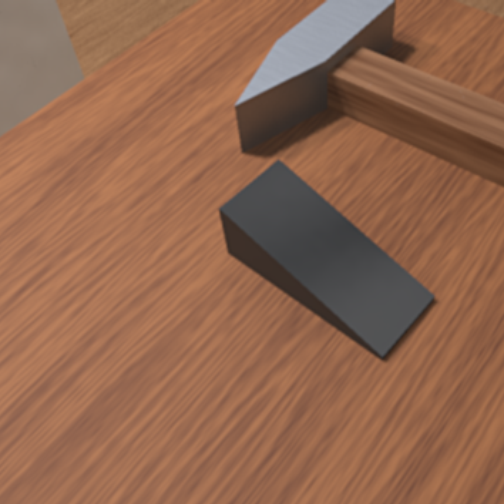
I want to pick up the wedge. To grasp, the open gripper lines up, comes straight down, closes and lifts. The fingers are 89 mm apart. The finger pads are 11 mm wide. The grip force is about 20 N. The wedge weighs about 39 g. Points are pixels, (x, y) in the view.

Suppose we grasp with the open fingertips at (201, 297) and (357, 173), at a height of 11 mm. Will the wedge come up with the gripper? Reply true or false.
true
